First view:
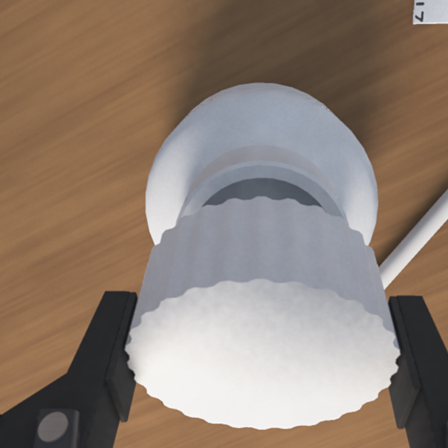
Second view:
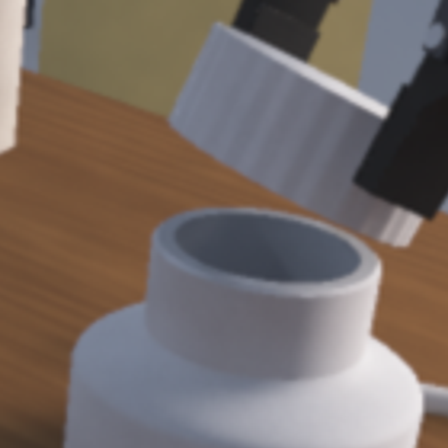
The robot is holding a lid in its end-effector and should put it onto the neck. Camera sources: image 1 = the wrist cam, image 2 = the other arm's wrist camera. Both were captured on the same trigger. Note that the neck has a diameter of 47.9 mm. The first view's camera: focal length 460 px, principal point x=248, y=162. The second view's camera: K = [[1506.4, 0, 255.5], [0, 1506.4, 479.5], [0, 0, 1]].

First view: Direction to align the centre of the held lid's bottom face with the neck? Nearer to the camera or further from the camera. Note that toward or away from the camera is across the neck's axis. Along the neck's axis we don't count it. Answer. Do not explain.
Nearer

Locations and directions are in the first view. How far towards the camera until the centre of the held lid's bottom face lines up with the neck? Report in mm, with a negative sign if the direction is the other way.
2.6

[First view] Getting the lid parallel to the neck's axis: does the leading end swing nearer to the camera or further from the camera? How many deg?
21° further
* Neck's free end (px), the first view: x=261, y=248
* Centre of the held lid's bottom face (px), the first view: x=261, y=283
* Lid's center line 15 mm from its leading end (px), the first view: x=261, y=339
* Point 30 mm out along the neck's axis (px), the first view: x=263, y=312
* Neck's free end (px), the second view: x=268, y=246
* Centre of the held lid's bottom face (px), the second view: x=288, y=181
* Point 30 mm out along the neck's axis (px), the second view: x=289, y=103
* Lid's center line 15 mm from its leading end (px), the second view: x=323, y=114
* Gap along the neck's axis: 13.9 mm
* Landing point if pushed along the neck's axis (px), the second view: x=279, y=246
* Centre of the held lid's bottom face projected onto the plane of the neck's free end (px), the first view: x=261, y=256

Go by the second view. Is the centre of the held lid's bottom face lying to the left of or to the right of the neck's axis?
Right

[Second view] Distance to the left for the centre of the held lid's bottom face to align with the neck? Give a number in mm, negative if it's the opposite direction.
2.2
